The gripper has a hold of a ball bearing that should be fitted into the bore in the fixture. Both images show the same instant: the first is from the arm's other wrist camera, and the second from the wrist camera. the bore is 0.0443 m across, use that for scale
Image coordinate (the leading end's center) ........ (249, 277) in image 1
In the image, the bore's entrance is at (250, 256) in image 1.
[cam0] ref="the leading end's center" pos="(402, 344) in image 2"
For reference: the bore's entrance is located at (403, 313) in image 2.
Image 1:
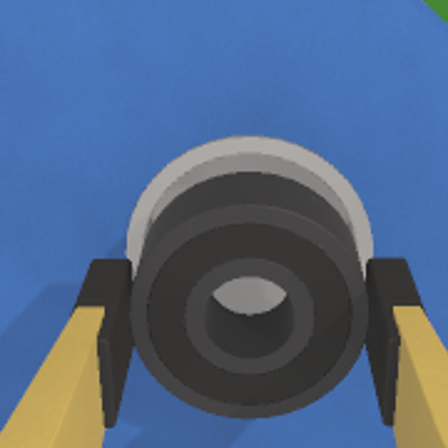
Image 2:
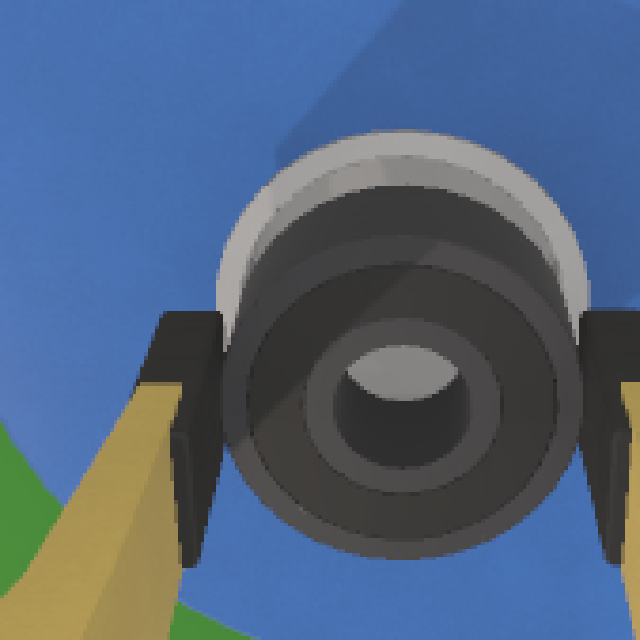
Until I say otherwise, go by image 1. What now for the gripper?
It's lined up and straight, so slide it straight in.
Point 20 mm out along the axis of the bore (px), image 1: (249, 299)
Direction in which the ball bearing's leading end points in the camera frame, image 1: [-0.02, -0.44, 0.90]
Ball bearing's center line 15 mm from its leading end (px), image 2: (402, 397)
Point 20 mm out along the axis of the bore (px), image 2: (402, 378)
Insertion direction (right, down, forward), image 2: [-0.02, -0.44, 0.90]
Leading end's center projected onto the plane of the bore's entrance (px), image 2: (403, 313)
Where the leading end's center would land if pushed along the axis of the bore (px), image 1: (250, 256)
